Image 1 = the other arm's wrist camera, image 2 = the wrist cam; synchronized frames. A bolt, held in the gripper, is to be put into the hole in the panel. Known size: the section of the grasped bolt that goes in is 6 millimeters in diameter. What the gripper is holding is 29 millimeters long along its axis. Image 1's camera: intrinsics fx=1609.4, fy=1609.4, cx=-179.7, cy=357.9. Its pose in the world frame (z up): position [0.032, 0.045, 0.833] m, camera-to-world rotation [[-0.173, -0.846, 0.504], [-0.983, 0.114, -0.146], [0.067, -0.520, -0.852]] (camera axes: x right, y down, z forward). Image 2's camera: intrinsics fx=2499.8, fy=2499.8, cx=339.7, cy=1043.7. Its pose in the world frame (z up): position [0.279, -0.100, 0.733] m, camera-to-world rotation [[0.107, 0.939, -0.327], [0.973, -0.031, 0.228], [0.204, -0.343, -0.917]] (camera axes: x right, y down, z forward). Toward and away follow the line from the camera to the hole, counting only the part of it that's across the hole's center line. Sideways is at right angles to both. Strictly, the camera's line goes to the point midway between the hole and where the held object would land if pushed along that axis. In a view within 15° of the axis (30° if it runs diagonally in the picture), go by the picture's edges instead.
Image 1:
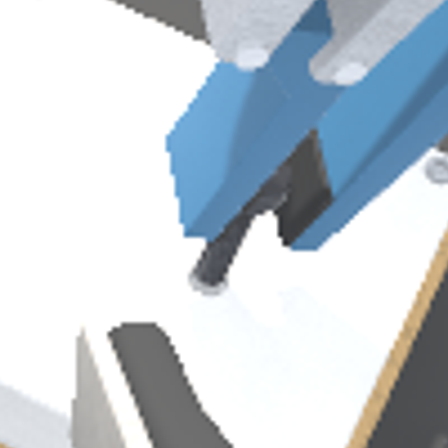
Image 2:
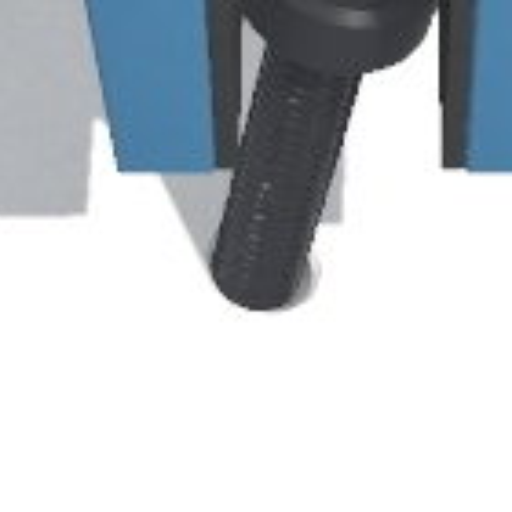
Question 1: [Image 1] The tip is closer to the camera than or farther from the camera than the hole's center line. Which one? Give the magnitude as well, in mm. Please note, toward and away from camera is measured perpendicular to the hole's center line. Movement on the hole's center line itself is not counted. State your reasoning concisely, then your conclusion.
Image 1: tip at (209, 273), hole at (206, 279)
Image 2: tip at (254, 275), hole at (264, 263)
Let g be the gap along the axis, d the offset away from image 1's camera, and s the offset to the right in image 1
s ≈ -0.1 mm
In image 1 it looks 1.1 mm out along the axis: 0.62 g + 0.79 d = 1.1
In image 2 it looks -0.9 mm out along the axis: 0.63 g - 0.74 d + 0.25 s = -0.9
Solving: g = 0.1 mm, d = 1.3 mm
Answer: farther, 1.3 mm
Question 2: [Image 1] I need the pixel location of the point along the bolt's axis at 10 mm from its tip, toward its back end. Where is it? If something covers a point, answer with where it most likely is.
(225, 240)
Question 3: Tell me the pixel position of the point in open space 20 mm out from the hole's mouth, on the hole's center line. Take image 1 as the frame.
(239, 212)
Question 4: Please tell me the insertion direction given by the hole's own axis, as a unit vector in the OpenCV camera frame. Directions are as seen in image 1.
[-0.07, 0.52, 0.85]
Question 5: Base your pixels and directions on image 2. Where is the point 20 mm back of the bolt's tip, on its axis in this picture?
(315, 58)
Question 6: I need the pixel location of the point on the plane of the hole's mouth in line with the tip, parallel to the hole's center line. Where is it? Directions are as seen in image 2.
(254, 276)
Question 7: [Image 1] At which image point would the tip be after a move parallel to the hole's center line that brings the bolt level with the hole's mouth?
(209, 273)
